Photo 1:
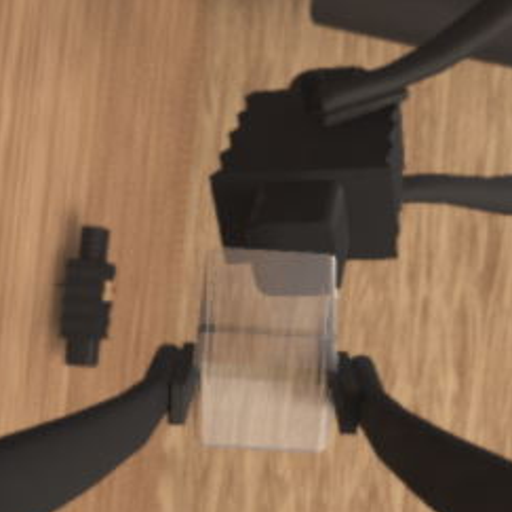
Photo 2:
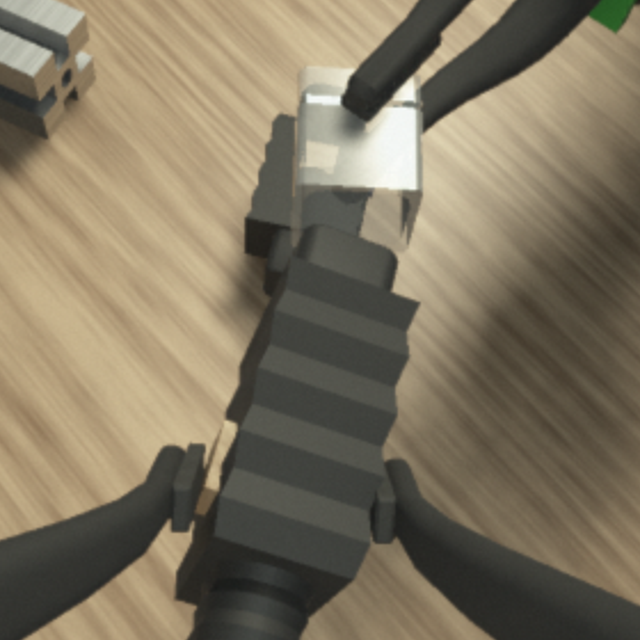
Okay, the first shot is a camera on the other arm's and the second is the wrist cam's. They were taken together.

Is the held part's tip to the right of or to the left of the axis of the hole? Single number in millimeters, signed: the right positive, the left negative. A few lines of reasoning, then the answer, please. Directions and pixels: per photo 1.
Tip at (293, 260), hole at (268, 294)
Gap along the axis ≈ 10.3 mm
Pushed straight in, it lands at (292, 305)
Its miss has a component of 24.5 px to the right
Scale that way ≈ 6.04 px/mm
Offset = 24.5 / 6.04 = 4.1 mm
Answer: 4.1
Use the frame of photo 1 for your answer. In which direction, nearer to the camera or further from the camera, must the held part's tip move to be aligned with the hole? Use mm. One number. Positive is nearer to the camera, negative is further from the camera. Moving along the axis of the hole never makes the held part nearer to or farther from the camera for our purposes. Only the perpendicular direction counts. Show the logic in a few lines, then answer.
Photo 1: tip at (293, 260), hole at (268, 294)
Photo 2: tip at (342, 261), hole at (354, 220)
Let g be the gap along the axis, d the offset away from photo 1's camera, and s the offset to the right in photo 1
s ≈ 4.1 mm
In photo 1 it looks 6.1 mm out along the axis: 0.74 g - 0.67 d + 0.01 s = 6.1
In photo 2 it looks -1.9 mm across the axis (right is positive): -0.99 d + 0.12 s = -1.9
Solving: g = 10.4 mm, d = 2.4 mm
Answer: 2.4
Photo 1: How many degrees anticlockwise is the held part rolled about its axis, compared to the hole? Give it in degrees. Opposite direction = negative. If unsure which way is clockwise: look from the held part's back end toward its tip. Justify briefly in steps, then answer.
Across its tip, its midline runs from (251, 262) to (336, 259)
Matched to the hole, that would run from (251, 254) to (336, 267)
So it's rolled about 12° clockwise
Answer: -12
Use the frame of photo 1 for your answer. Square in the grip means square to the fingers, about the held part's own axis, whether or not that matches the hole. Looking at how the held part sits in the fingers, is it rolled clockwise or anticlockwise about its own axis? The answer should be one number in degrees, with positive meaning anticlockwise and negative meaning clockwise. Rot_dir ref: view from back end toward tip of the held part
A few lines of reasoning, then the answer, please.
Across its tip, its midline runs from (251, 262) to (336, 259)
Square in the fingers, that would run from (251, 254) to (336, 267)
So it's rolled about 13° clockwise
Answer: -13
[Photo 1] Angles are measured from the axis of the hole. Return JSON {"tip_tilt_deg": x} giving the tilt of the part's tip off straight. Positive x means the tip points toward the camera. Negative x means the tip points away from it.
{"tip_tilt_deg": 12}
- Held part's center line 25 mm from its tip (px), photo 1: (311, 190)
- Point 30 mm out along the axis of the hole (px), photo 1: (274, 174)
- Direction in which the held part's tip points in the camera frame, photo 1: [-0.14, 0.55, -0.82]
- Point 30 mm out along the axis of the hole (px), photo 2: (352, 386)
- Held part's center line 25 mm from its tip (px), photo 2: (307, 394)
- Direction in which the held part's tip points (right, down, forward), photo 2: [0.22, -0.85, 0.49]
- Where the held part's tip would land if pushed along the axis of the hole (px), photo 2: (342, 206)
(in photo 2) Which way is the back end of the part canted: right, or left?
It's canted left.
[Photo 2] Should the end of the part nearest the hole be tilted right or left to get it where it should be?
left
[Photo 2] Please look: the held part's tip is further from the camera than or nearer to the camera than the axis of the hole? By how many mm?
4.3 mm nearer
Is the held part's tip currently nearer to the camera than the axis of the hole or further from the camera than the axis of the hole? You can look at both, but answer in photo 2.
Nearer
